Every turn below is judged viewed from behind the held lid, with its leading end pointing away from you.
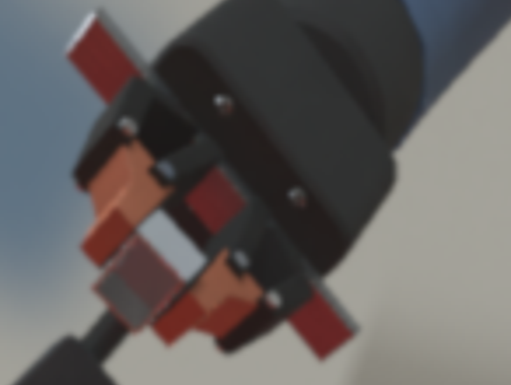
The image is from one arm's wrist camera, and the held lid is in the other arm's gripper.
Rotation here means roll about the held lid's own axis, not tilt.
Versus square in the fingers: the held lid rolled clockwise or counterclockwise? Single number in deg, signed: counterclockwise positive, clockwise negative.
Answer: -3

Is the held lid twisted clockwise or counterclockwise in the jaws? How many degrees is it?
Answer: 3° clockwise
